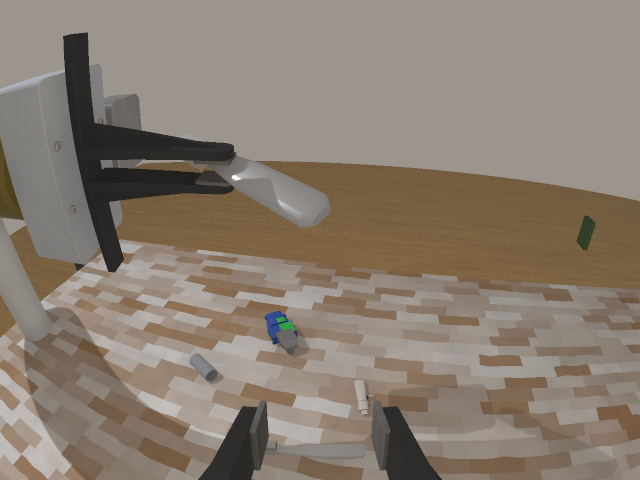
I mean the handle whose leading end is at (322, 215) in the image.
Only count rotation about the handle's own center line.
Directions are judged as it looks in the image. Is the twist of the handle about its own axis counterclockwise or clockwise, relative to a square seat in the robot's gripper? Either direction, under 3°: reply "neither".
counterclockwise
